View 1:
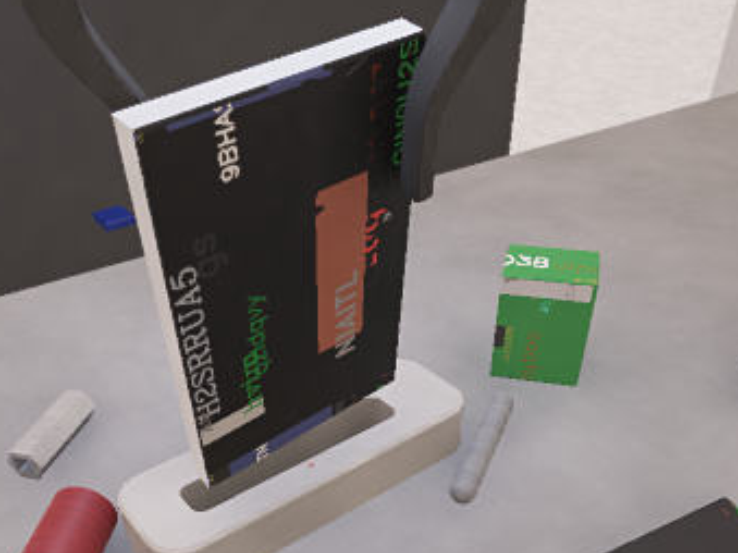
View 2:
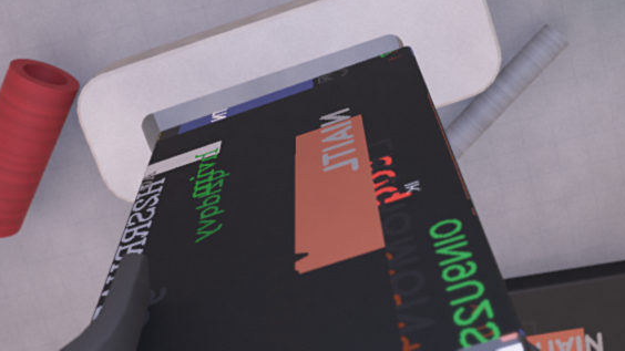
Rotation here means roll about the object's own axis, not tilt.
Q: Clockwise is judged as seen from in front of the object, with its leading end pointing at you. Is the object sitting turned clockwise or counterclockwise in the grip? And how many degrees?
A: Clockwise, 21 deg
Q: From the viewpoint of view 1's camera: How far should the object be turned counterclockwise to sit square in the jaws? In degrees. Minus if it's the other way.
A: -21
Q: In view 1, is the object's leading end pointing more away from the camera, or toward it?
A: Away
